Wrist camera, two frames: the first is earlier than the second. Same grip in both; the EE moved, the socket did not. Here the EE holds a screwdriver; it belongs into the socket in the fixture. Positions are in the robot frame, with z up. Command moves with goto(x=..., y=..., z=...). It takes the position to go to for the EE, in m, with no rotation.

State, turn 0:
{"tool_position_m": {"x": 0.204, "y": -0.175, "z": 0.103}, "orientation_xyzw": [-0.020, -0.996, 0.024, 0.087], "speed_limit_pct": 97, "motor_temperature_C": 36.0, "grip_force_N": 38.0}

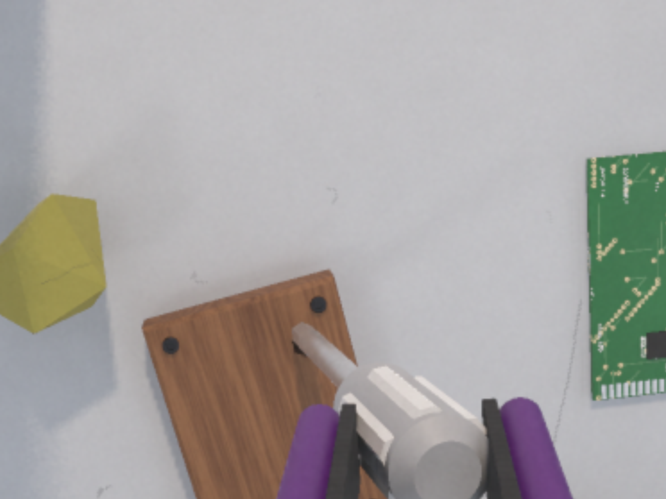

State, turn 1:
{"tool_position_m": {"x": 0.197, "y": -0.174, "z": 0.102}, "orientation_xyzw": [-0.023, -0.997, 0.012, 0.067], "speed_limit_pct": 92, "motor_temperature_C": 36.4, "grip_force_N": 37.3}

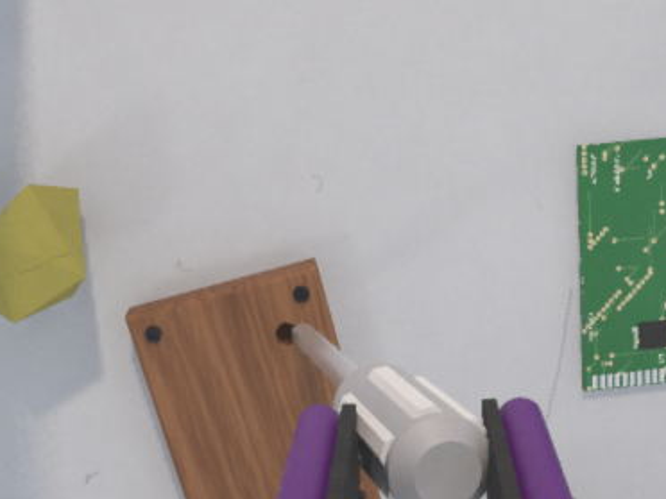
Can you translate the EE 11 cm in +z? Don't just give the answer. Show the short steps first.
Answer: Now at {"x": 0.197, "y": -0.174, "z": 0.102}
Move by {"x": 0.000, "y": 0.000, "z": 0.110}
x: 0.197 + 0.000 = 0.197
y: -0.174 + 0.000 = -0.174
z: 0.102 + 0.110 = 0.212
=> goto(x=0.197, y=-0.174, z=0.212)
